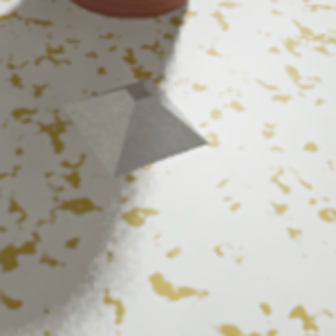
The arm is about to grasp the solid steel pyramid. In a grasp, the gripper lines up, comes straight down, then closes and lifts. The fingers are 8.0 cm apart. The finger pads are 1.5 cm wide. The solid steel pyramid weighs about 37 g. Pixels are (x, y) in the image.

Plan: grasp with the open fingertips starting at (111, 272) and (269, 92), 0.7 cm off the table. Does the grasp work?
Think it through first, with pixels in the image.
Way in: clear.
Between the pads: nothing. They close 0.6 cm short of it.
Answer: No
